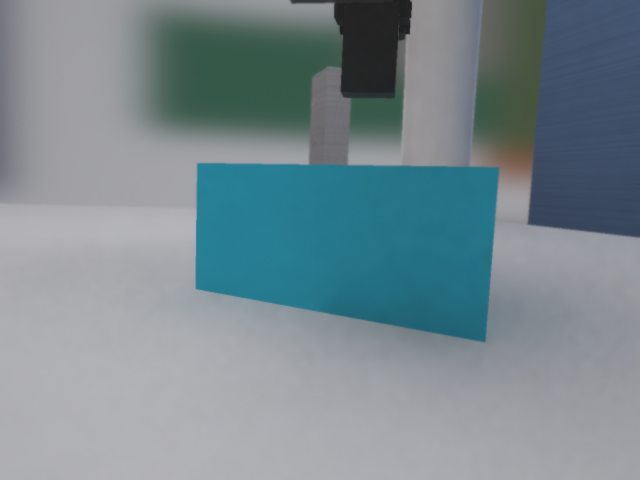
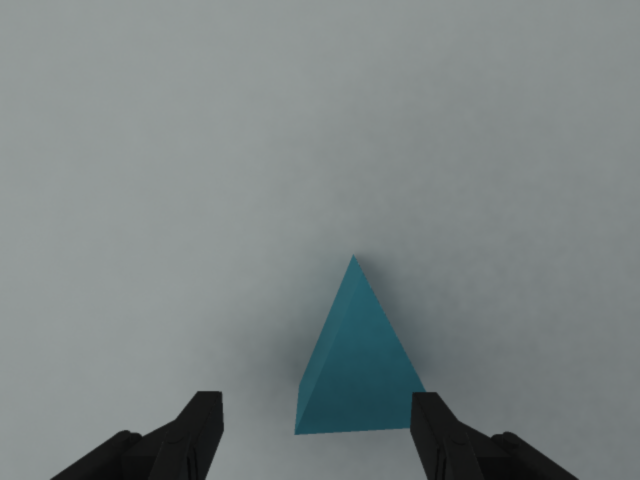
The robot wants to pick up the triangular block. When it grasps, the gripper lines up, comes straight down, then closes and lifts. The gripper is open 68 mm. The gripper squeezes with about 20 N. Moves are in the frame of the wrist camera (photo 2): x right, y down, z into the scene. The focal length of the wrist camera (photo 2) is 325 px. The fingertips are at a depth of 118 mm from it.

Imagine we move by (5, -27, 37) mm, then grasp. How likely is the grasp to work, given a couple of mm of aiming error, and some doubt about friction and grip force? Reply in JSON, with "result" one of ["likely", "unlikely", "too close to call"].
{"result": "too close to call"}

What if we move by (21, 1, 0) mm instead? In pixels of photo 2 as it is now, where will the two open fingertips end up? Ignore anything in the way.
(282, 412) and (469, 413)
